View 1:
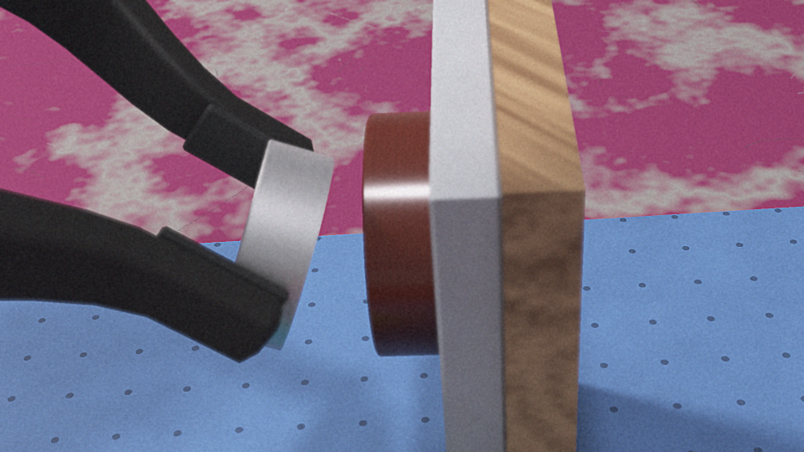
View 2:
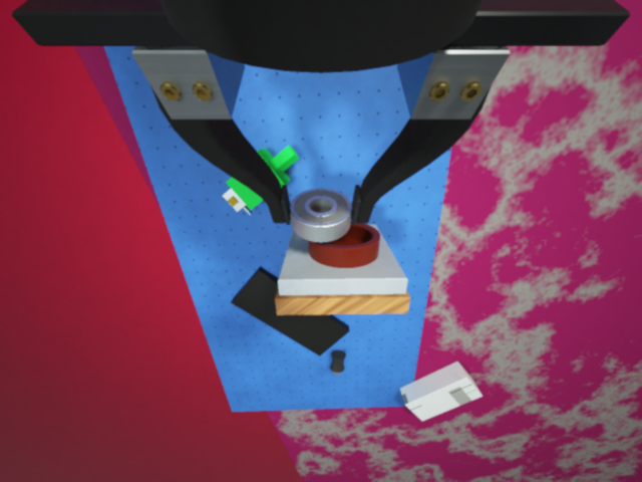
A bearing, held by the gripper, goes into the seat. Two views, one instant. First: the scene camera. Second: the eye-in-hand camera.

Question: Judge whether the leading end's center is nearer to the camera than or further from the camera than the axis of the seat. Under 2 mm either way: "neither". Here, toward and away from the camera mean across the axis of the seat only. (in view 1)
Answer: nearer
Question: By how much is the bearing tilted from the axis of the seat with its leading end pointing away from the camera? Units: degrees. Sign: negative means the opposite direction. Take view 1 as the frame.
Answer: 13
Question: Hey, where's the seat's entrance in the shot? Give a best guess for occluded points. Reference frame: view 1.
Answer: (375, 235)
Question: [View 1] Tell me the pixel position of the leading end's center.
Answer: (306, 253)
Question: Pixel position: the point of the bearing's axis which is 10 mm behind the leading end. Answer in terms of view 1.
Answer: (250, 238)
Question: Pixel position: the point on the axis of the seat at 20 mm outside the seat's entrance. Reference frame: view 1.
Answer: (270, 238)
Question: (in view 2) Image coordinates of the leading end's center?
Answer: (321, 220)
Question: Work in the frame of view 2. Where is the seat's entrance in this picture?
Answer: (343, 232)
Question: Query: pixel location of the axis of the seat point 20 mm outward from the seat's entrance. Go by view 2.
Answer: (344, 201)
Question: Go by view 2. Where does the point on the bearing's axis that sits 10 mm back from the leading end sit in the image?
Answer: (321, 207)
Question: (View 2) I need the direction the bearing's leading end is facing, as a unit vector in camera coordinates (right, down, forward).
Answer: [0.00, 0.69, 0.72]
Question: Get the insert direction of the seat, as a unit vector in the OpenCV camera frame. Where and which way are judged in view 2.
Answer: [0.02, 0.91, 0.42]
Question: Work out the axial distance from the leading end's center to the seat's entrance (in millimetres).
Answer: 10.7 mm
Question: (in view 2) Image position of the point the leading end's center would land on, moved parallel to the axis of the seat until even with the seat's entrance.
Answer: (321, 237)
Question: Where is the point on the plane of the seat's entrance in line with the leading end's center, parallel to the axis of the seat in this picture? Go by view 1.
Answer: (367, 251)
